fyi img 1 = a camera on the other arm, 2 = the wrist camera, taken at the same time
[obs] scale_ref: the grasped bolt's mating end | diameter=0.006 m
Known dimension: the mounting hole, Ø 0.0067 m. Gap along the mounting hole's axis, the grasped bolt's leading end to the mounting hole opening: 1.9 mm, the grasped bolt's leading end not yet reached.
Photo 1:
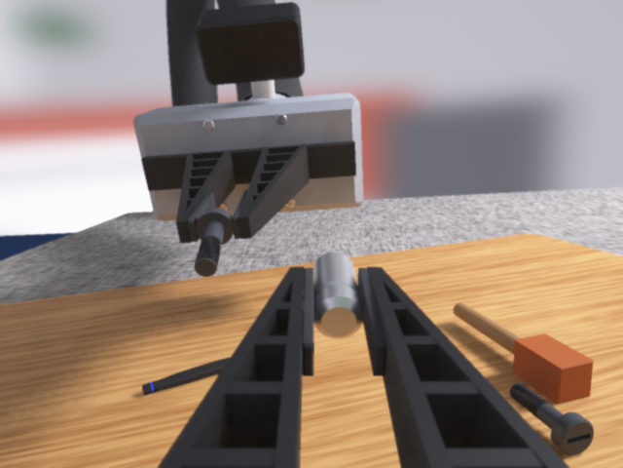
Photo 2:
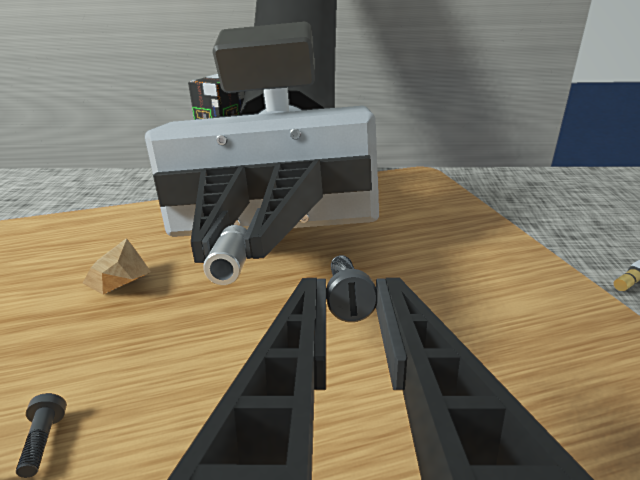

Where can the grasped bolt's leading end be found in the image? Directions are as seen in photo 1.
(205, 268)

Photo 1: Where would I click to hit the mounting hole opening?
(333, 269)

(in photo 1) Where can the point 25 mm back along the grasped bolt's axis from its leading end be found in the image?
(216, 223)

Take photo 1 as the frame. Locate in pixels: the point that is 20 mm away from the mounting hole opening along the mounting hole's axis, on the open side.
(330, 239)

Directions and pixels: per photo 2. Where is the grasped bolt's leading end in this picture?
(341, 265)

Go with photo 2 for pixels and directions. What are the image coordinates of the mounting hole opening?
(221, 269)

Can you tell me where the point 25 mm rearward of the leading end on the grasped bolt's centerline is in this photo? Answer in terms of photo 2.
(352, 299)

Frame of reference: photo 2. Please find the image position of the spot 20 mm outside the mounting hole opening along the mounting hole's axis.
(203, 305)

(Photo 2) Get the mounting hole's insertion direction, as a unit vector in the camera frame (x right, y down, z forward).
[0.01, -0.36, 0.93]

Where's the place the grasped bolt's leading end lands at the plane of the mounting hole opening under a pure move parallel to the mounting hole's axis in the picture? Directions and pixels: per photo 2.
(341, 262)

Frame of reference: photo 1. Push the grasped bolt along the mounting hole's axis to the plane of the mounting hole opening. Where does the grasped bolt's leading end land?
(203, 271)

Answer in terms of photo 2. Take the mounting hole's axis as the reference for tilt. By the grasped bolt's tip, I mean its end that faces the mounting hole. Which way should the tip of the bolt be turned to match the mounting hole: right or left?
Right

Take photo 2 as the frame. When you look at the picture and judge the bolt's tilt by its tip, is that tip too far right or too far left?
The tip is too far left.

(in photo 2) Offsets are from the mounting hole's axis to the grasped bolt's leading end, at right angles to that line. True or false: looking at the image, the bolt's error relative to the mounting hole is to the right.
True

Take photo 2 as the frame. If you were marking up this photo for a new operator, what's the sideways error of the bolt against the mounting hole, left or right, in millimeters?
Right, 31.8 mm

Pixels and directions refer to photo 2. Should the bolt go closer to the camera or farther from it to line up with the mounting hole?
Farther

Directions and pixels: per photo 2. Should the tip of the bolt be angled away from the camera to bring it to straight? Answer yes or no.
no

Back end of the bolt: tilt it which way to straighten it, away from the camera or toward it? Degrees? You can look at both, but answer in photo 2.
Away from the camera, 8°
